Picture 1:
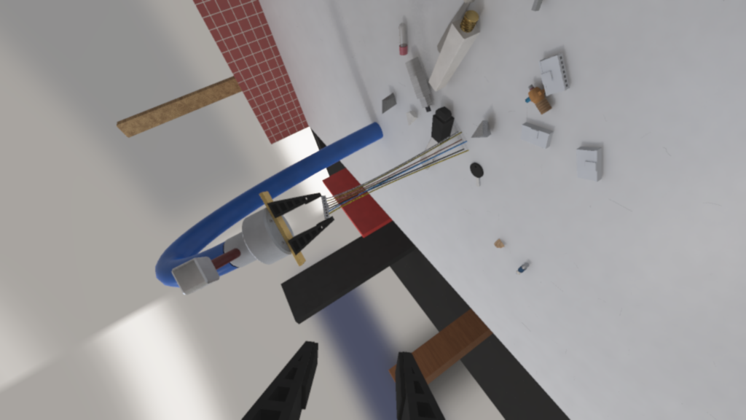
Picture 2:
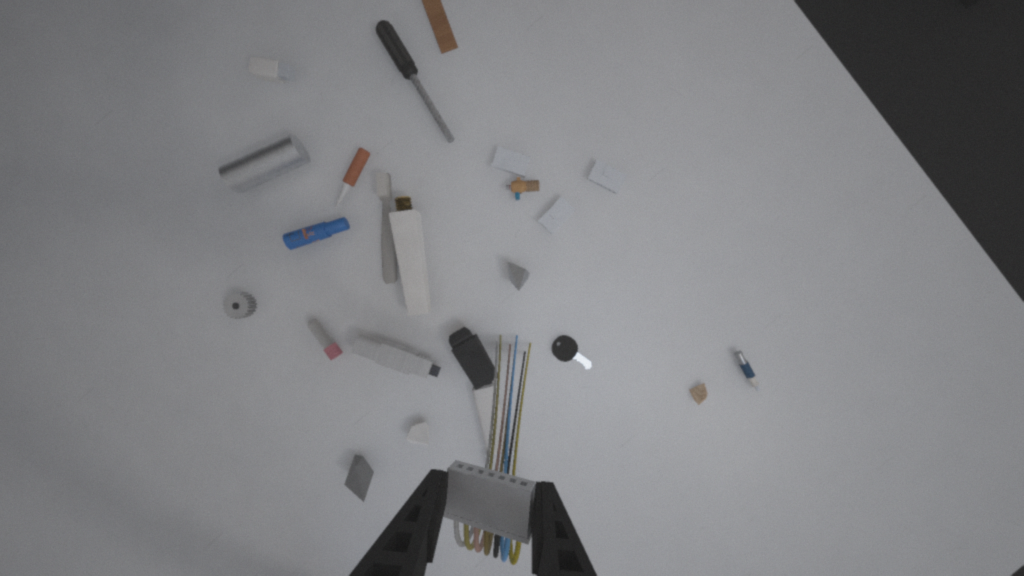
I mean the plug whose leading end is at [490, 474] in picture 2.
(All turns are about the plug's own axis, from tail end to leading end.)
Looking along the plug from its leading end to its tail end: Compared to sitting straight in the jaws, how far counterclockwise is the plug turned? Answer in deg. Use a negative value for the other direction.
-18

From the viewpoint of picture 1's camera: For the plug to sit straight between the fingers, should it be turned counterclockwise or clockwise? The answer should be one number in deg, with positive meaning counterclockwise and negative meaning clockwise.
18

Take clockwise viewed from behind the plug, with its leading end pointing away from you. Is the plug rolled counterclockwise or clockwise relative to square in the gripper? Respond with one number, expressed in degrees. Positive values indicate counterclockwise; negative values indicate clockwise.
18

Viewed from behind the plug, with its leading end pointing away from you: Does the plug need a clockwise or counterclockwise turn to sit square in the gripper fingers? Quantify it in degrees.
Clockwise, 18°
